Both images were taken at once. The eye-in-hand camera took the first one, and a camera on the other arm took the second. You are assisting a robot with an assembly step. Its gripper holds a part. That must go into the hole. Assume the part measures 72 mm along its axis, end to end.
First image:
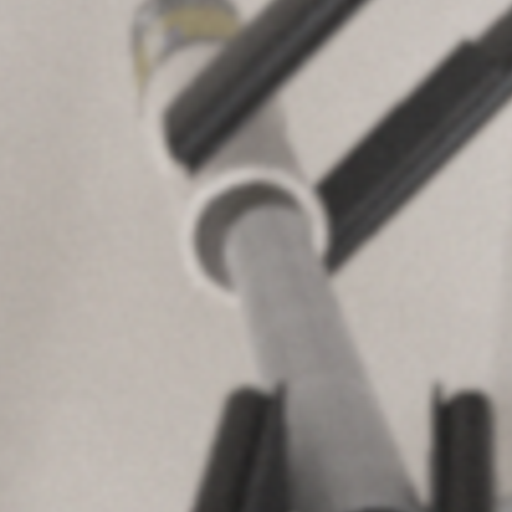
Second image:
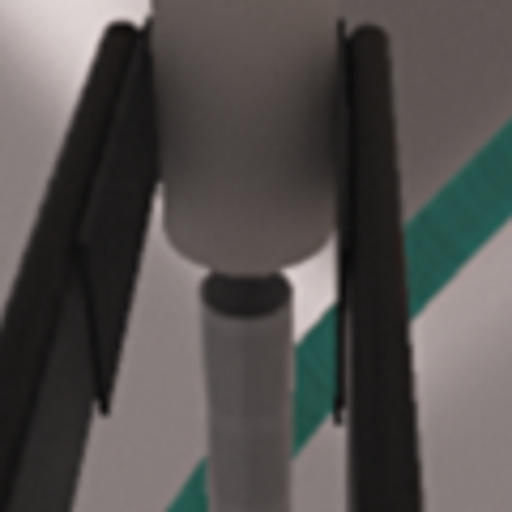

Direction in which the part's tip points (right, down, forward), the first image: [-0.24, -0.29, 0.93]
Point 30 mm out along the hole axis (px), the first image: x=285, y=332
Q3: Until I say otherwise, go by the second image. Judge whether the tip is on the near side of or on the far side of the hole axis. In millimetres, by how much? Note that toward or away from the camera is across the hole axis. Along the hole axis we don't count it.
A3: Near side, 2 mm
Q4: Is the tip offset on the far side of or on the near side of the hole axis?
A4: Near side
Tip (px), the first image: x=269, y=248
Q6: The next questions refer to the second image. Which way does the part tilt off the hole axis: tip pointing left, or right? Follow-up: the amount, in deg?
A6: Right, 1°
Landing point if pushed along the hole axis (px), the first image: x=261, y=226
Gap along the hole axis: 8 mm
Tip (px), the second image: x=245, y=290
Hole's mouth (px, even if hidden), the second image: x=248, y=225
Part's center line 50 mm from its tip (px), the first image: x=331, y=434
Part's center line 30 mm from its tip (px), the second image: x=249, y=468
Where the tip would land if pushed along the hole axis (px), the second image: x=244, y=235
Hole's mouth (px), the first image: x=253, y=238
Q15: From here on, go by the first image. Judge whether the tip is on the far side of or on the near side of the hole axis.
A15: Near side
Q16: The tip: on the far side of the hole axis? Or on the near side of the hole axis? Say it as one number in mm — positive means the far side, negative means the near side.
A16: -1
